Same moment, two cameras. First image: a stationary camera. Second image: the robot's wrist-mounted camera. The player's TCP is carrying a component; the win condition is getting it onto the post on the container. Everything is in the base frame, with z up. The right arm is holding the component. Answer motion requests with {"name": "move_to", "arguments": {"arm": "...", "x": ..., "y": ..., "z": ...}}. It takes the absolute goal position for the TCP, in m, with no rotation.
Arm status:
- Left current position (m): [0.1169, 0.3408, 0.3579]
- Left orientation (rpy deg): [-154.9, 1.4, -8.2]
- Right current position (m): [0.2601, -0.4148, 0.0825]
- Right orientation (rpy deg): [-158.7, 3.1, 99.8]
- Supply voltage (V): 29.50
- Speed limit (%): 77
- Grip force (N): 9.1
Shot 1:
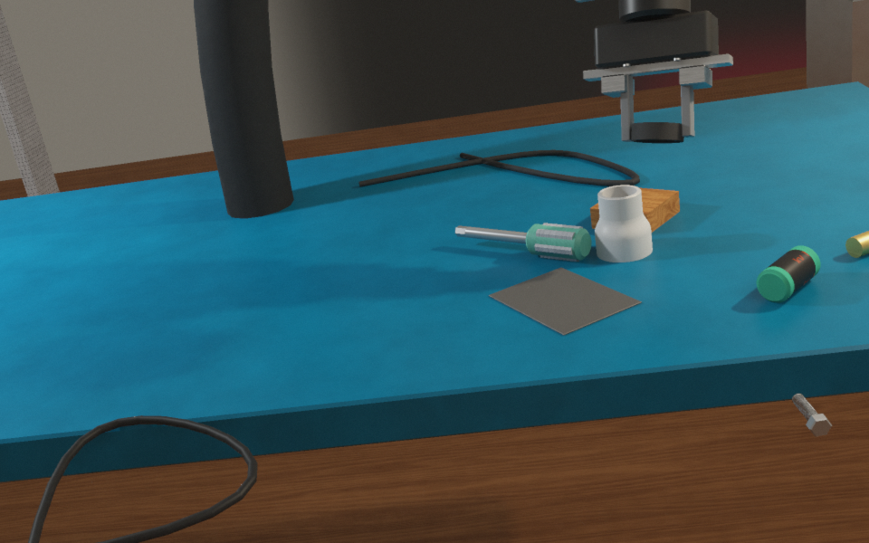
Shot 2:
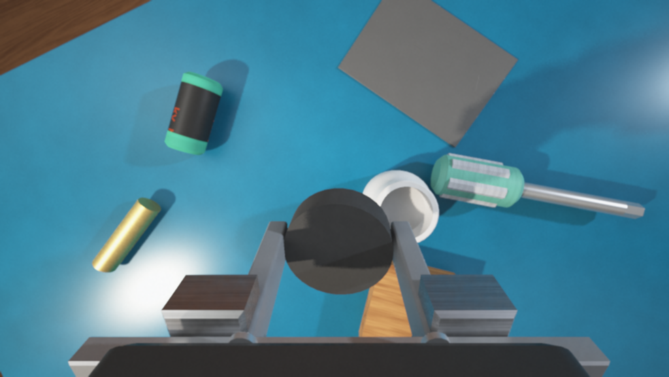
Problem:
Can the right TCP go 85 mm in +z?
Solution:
{"name": "move_to", "arguments": {"arm": "right", "x": 0.2601, "y": -0.4148, "z": 0.1675}}
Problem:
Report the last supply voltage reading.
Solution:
29.50 V
